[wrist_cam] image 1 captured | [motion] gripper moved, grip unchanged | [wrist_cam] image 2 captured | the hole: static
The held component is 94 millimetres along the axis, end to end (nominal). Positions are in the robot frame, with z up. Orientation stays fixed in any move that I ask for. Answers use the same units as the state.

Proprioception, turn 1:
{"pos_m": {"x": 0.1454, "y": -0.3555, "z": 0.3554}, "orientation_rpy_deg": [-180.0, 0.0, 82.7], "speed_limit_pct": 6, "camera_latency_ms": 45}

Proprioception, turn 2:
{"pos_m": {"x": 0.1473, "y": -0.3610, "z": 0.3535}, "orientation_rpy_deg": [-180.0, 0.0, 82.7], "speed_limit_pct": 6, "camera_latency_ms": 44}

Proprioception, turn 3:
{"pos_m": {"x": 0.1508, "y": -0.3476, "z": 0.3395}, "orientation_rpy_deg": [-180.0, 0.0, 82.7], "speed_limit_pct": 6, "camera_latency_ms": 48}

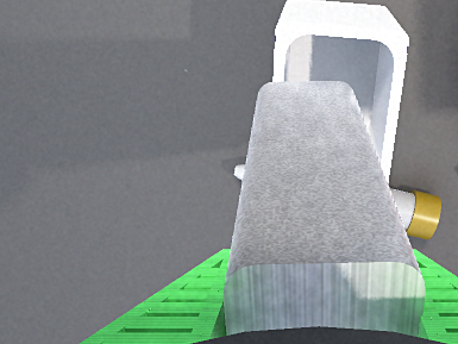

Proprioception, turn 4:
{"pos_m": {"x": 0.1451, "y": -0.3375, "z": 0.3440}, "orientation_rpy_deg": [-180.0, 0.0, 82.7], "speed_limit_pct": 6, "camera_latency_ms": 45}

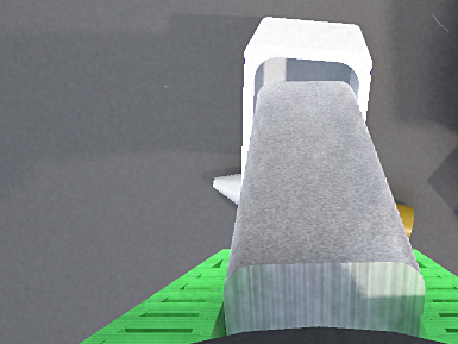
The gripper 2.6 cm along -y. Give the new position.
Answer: {"x": 0.1451, "y": -0.3635, "z": 0.3440}

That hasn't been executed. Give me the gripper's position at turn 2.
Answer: {"x": 0.1473, "y": -0.3610, "z": 0.3535}
